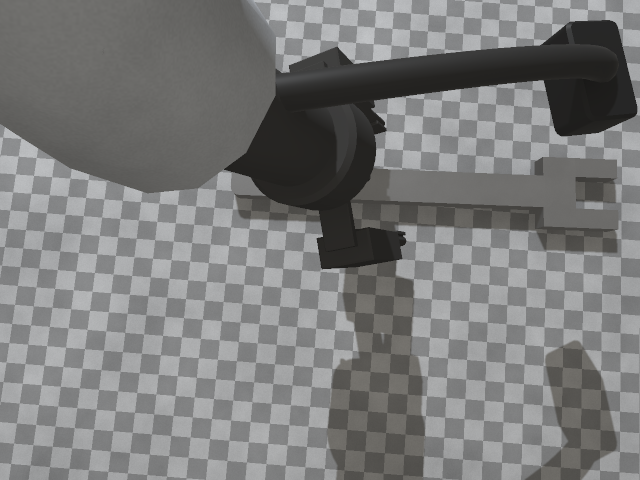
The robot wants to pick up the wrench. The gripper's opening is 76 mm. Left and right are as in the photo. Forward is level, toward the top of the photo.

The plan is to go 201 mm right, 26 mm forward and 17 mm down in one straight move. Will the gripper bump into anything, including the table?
Yes
